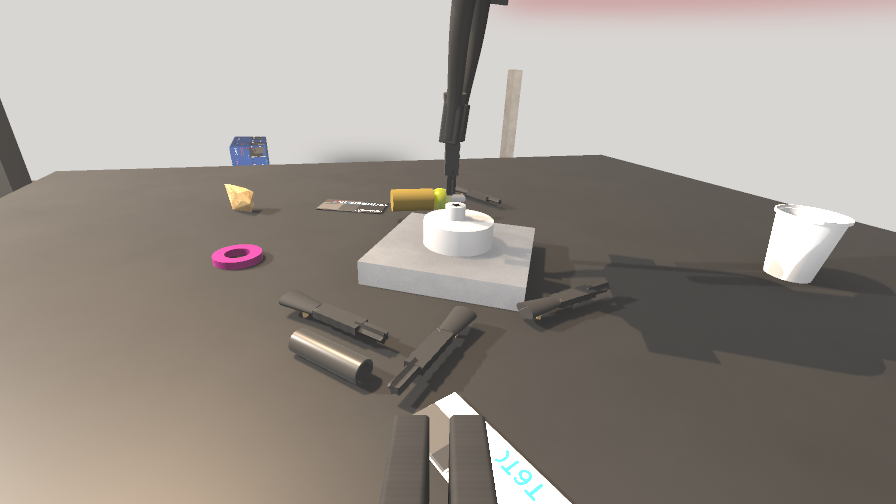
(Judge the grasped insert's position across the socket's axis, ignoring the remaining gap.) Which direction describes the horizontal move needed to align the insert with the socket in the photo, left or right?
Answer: Right

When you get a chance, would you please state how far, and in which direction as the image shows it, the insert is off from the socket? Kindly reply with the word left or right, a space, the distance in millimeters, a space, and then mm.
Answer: left 4.0 mm

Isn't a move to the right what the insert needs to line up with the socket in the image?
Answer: Yes

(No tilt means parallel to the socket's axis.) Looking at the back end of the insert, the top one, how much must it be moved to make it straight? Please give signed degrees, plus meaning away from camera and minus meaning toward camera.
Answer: +12°
